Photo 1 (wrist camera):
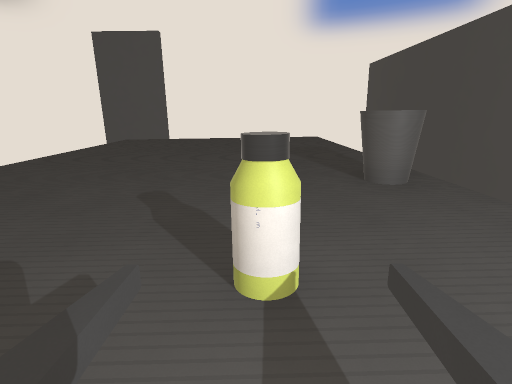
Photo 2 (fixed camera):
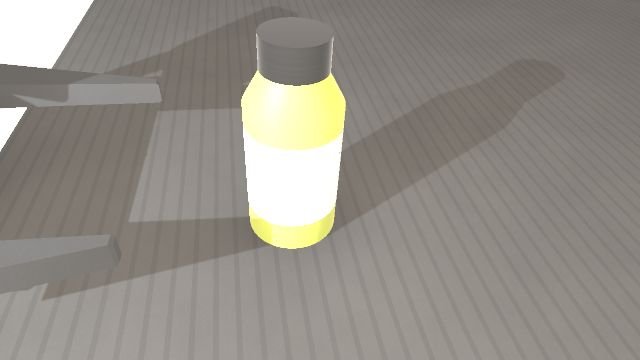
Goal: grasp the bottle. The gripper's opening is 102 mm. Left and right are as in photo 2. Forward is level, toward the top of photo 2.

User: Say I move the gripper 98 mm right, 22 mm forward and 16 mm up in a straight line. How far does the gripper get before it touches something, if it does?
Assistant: All the way
